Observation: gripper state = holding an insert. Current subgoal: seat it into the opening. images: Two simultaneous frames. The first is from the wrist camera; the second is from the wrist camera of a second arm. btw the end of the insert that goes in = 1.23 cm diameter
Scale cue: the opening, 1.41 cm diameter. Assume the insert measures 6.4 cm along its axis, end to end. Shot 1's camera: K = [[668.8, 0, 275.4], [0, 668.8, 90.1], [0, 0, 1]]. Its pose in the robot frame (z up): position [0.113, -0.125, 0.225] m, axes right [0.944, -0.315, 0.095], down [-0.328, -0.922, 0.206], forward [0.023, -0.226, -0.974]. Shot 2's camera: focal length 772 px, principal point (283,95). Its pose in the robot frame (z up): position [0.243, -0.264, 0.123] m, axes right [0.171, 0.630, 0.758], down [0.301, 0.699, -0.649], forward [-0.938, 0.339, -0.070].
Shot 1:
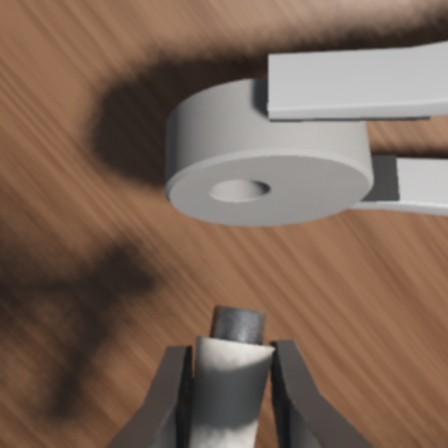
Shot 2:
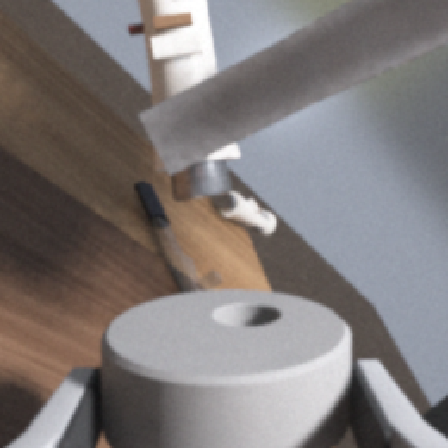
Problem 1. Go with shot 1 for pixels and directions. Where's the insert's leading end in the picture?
(240,308)
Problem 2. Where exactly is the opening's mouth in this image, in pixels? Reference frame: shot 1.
(240,191)
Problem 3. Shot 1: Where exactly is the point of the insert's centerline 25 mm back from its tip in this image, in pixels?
(222,427)
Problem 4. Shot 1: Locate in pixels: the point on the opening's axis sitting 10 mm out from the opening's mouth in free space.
(241,232)
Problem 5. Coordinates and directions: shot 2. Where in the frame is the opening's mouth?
(246,314)
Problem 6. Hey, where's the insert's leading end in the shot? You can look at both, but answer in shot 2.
(202,197)
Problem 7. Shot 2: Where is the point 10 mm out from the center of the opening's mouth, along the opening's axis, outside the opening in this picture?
(247,268)
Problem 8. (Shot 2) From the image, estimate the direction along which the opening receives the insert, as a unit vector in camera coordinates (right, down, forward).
[-0.01, 1.00, 0.06]
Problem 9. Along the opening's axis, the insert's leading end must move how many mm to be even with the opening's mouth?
25 mm
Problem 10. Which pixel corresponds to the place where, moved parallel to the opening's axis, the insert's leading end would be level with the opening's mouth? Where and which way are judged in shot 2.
(203,312)
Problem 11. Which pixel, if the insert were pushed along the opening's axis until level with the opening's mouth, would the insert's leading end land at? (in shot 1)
(237,204)
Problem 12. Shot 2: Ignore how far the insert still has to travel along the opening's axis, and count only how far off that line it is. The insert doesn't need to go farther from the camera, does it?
No, it doesn't.
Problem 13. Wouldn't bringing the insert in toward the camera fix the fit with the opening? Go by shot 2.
Yes
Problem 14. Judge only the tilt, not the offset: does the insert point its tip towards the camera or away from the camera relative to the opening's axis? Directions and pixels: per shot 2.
towards
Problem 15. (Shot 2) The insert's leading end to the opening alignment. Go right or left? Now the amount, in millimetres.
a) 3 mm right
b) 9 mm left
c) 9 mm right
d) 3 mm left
c
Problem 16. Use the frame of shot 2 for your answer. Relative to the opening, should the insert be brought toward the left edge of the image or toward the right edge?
It should be brought toward the right edge.
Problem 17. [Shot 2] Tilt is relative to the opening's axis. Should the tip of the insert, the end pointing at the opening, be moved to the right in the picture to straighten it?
No
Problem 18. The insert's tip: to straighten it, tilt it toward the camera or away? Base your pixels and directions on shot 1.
Away, by 10°.
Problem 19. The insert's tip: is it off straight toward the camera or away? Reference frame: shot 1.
Toward, by 10°.
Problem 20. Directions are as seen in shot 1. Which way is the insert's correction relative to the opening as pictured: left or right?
Right
